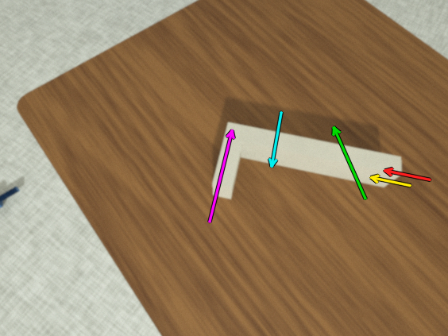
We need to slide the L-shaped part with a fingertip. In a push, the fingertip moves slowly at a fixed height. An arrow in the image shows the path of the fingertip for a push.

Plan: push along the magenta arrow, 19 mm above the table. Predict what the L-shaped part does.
It slides, and turns clockwise by about 35° (seen from above).
